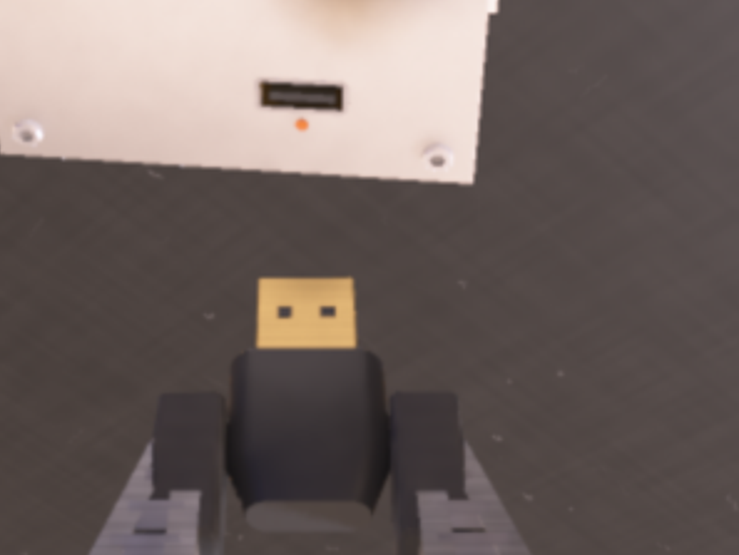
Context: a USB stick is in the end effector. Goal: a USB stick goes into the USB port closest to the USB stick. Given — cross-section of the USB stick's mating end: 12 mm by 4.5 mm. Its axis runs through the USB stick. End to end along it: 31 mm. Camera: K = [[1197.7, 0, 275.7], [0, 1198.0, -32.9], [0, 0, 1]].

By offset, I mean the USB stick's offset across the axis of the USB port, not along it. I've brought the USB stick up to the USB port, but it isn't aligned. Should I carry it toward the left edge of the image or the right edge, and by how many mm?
The left edge, 4.2 mm

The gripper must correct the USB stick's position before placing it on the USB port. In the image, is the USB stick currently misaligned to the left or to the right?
To the right

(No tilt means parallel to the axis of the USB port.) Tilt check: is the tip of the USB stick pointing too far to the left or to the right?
left

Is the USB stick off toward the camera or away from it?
away

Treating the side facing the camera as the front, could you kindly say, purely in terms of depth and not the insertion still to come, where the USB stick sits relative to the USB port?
Behind it
